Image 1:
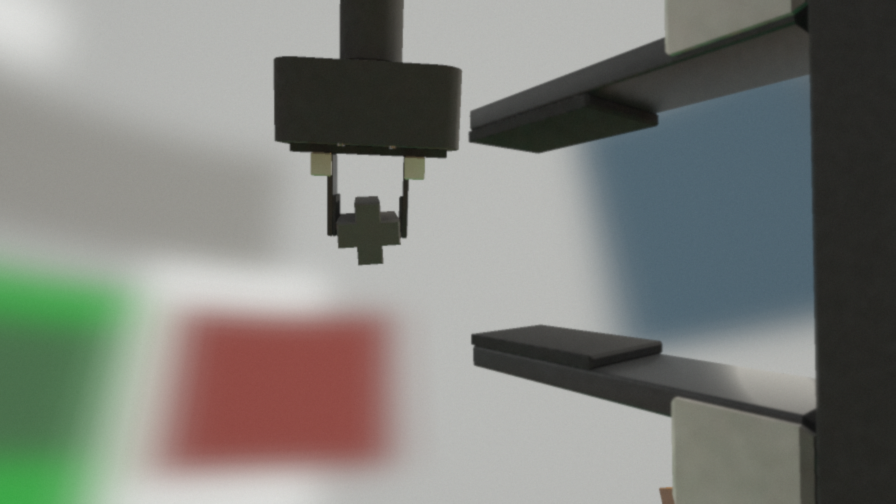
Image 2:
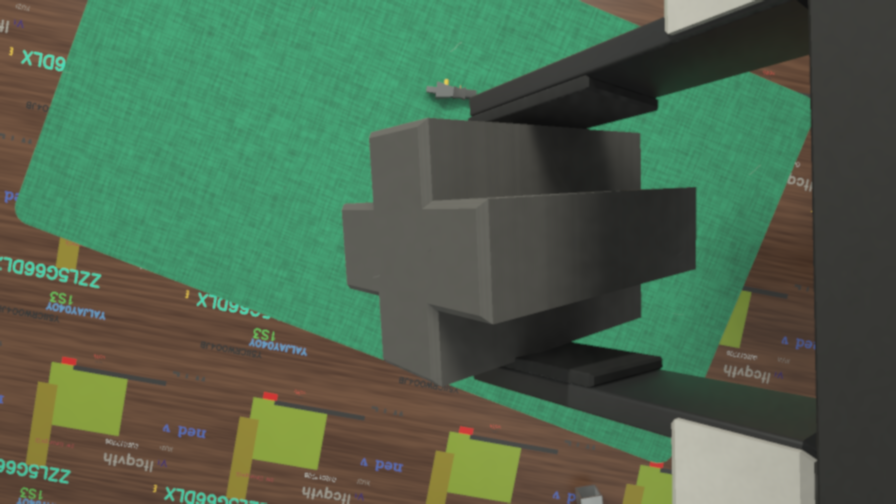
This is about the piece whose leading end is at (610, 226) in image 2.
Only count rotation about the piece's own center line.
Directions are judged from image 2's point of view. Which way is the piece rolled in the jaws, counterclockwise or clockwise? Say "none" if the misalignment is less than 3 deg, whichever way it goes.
Clockwise

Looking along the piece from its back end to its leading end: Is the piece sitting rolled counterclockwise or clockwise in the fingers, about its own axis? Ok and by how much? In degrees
4 deg clockwise
